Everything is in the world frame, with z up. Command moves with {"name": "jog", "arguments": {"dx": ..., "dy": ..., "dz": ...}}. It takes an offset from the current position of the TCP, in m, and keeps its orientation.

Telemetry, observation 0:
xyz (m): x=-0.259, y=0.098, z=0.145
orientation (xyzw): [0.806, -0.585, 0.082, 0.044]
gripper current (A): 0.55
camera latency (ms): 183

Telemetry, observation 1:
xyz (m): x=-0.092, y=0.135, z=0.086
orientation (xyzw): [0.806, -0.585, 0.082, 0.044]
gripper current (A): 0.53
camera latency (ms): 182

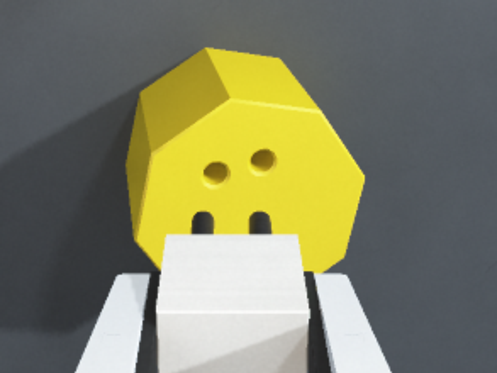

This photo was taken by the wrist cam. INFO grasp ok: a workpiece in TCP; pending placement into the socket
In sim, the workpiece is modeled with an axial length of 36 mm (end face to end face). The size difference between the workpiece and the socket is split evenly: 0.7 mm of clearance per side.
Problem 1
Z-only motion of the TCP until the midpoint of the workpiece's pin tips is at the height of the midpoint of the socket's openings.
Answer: {"name": "jog", "arguments": {"dx": 0.000, "dy": 0.000, "dz": -0.025}}

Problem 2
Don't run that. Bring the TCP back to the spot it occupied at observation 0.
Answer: {"name": "jog", "arguments": {"dx": -0.167, "dy": -0.037, "dz": 0.059}}
